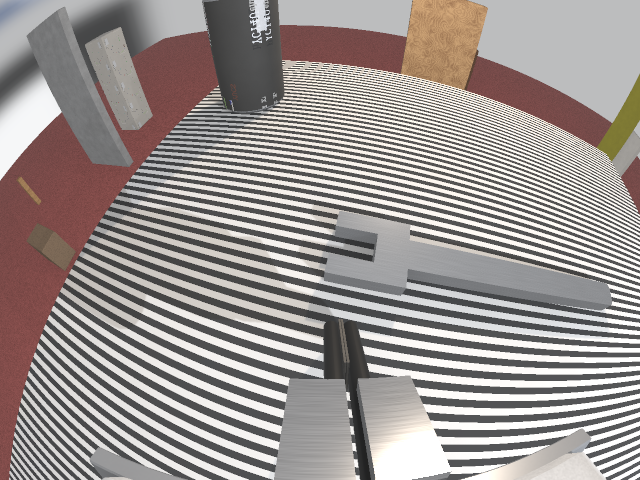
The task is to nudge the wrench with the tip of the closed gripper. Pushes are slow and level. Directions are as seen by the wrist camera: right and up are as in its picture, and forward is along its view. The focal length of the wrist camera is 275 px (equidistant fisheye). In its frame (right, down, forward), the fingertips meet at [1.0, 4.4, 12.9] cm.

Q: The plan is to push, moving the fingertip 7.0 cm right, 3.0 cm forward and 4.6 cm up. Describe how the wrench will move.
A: It slides, and turns clockwise by about 15° (seen from above).

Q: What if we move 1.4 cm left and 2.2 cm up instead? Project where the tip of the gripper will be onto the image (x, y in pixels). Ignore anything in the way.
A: [309, 287]
